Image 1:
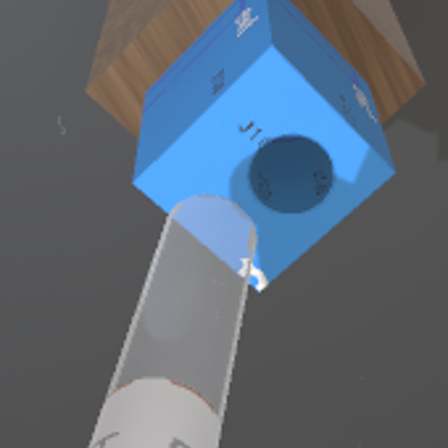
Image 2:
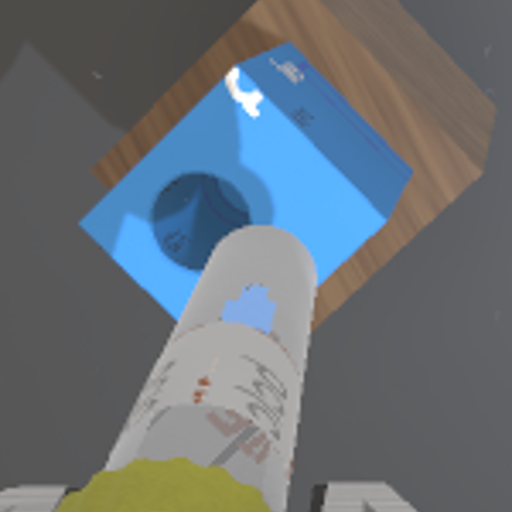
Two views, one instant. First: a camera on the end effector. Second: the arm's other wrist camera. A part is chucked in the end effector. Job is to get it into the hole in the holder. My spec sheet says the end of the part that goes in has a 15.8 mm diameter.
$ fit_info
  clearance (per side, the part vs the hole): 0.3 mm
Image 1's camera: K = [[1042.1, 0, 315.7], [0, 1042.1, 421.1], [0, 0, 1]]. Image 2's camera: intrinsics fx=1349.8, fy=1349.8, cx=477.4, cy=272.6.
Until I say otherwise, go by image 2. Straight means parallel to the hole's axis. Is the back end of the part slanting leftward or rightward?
It slants rightward.
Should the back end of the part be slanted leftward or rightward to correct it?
It should be slanted leftward.
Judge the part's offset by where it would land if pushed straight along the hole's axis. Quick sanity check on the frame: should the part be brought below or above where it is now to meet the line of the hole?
Above
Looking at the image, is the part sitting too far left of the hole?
No
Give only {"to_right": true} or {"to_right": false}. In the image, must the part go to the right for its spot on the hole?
{"to_right": false}
